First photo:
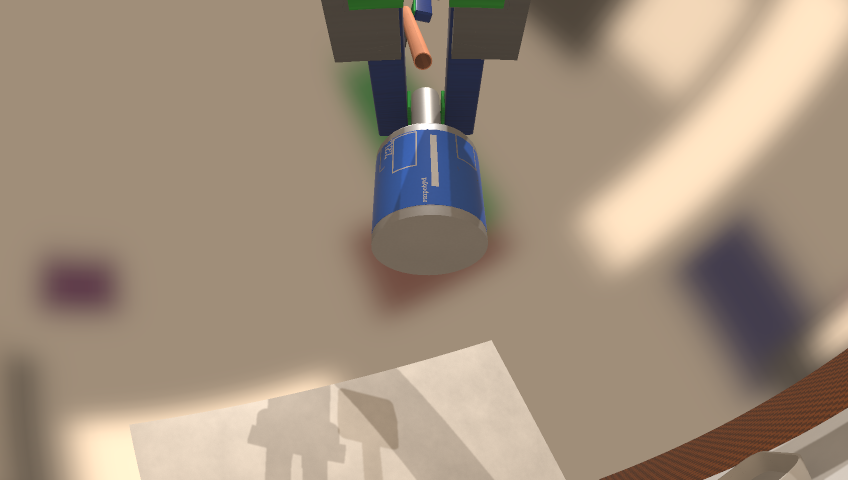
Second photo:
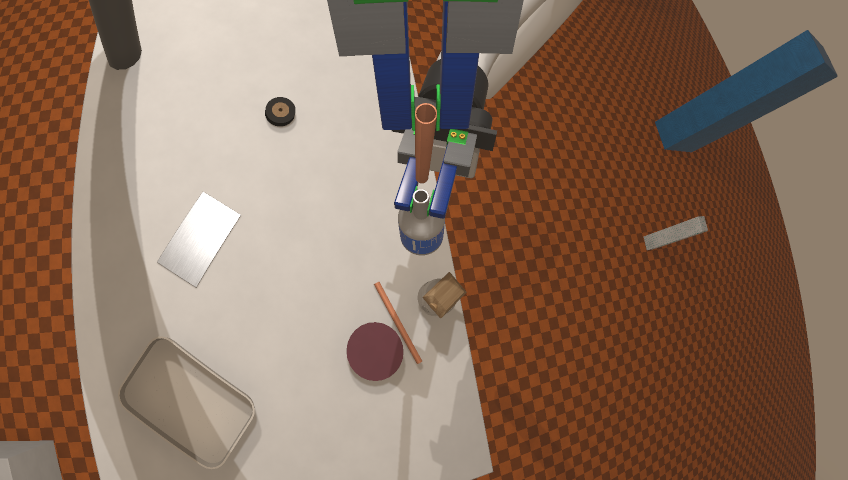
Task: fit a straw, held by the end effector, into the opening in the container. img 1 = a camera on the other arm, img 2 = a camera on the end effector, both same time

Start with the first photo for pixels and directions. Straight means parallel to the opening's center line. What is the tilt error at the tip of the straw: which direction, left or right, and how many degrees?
Right, 6°

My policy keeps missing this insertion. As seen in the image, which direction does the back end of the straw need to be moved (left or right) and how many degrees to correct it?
Right, 6 degrees

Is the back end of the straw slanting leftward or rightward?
It slants leftward.

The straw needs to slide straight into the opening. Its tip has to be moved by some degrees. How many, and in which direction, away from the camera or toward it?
17 degrees, away from the camera.

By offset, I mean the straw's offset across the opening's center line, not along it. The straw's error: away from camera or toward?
Toward the camera.

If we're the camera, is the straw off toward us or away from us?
toward us

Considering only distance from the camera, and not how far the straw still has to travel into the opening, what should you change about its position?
Move it farther from the camera
